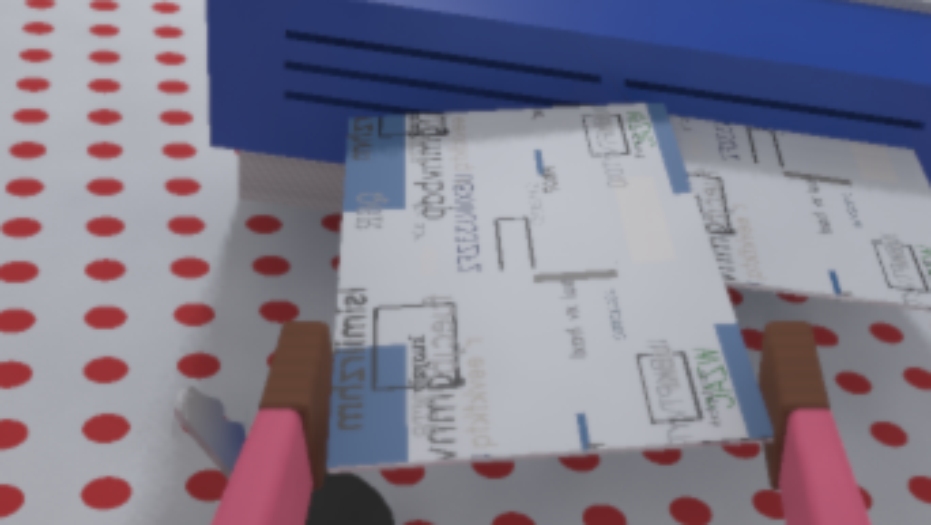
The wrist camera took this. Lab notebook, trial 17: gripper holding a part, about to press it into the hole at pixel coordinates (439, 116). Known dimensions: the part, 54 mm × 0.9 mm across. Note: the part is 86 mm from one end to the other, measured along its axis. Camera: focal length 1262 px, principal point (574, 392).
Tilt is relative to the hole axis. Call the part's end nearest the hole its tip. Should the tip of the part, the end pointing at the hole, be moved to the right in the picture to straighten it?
Yes
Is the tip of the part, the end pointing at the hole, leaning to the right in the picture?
No
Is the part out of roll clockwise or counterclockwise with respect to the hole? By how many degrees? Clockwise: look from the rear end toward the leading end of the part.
counterclockwise, 9°
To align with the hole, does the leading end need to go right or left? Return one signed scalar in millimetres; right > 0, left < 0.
-12
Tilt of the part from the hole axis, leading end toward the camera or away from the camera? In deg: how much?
toward, 1°
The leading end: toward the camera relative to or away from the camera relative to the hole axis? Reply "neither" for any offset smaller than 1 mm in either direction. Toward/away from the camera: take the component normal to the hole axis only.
toward
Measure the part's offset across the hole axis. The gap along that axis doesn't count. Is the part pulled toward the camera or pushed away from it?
pulled
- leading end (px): (507, 112)
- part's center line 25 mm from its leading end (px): (518, 188)
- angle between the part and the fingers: 6°
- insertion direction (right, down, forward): [-0.01, -0.62, 0.78]
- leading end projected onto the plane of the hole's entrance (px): (509, 94)
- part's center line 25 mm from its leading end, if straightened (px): (502, 183)
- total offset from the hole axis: 13 mm
